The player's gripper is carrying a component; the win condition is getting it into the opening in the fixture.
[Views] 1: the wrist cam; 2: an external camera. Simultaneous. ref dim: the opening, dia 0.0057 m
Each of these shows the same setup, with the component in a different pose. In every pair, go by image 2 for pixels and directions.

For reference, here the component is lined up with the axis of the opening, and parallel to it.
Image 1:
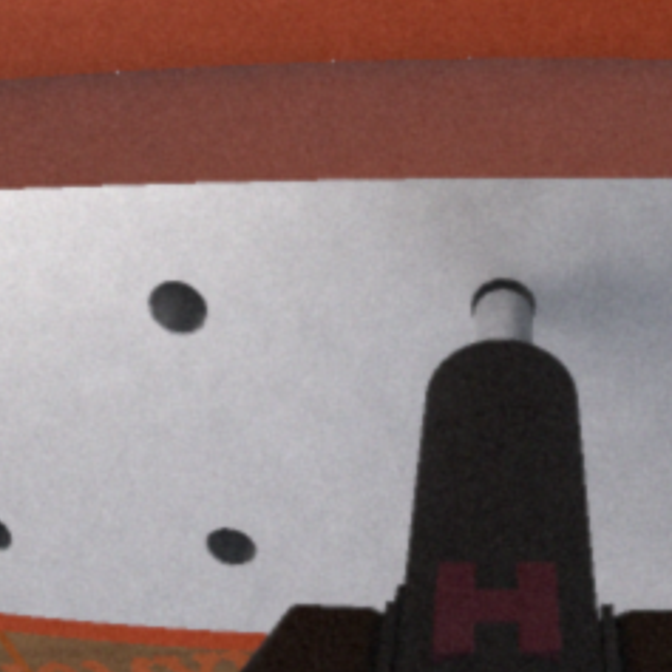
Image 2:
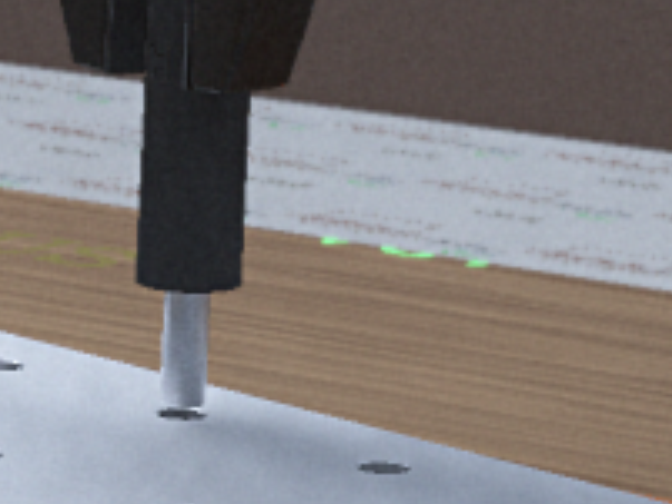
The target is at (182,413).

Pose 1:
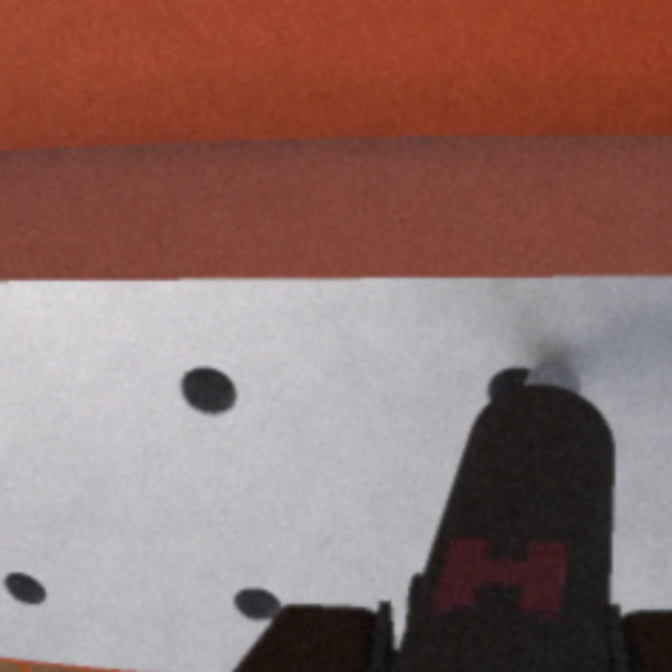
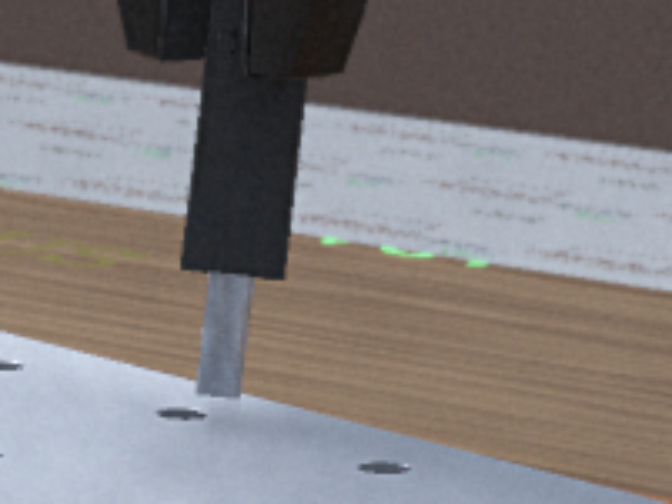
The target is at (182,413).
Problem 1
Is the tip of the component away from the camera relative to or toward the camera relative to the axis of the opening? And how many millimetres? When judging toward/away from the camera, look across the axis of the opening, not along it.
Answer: 0.8 mm toward
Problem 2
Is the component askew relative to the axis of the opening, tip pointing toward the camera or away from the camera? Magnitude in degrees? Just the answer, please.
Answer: 13° toward

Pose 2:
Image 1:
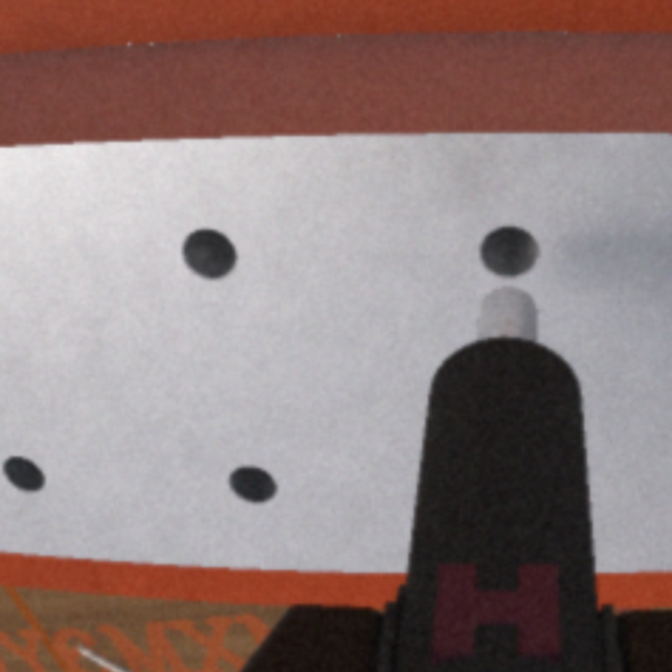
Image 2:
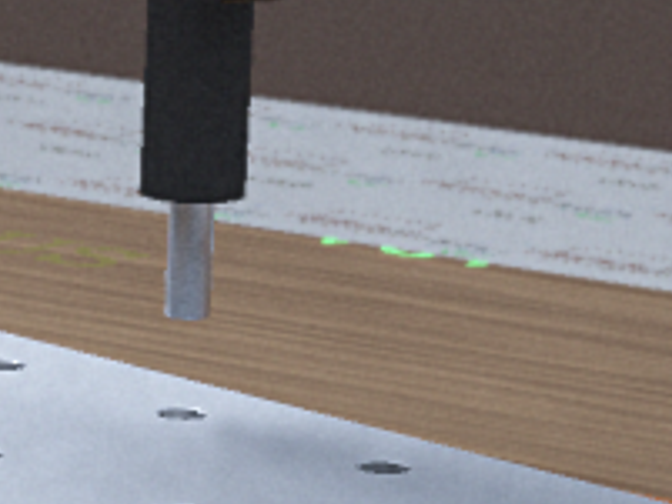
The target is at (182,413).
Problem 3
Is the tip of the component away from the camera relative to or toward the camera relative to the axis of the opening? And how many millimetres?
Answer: 0.1 mm away
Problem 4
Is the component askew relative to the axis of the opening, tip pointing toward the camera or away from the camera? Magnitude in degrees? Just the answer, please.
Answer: 0°

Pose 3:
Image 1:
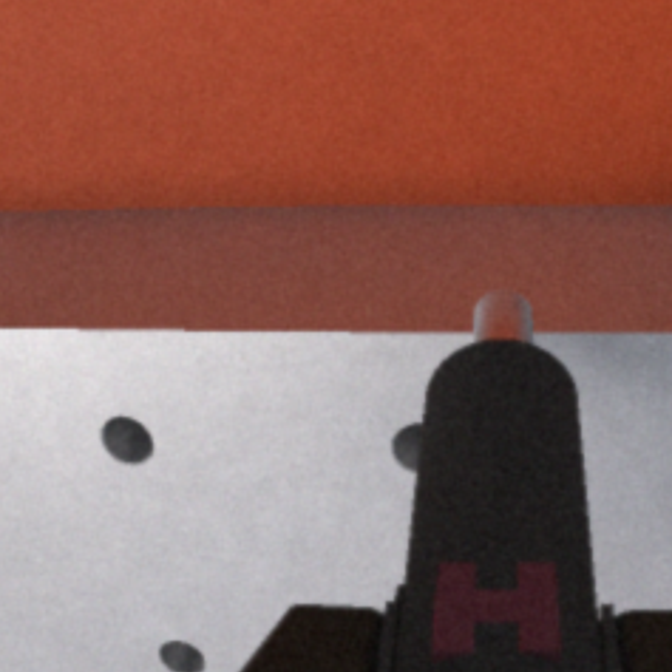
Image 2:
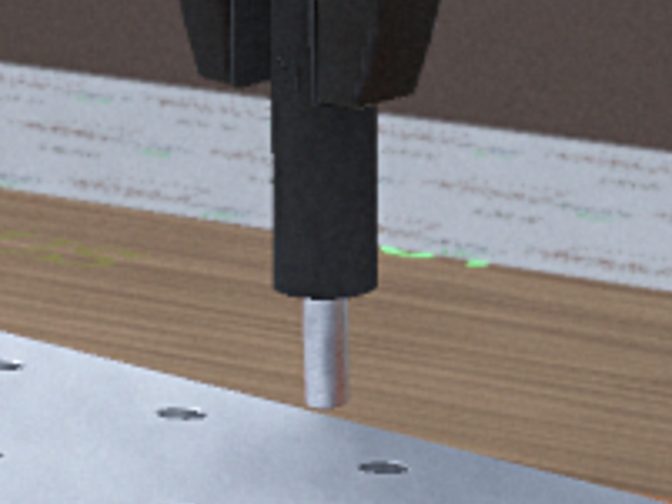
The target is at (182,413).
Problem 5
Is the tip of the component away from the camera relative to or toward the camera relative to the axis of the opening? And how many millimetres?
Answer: 5.3 mm away
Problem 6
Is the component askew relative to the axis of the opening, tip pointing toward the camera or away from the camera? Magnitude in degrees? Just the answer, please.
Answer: 5° away
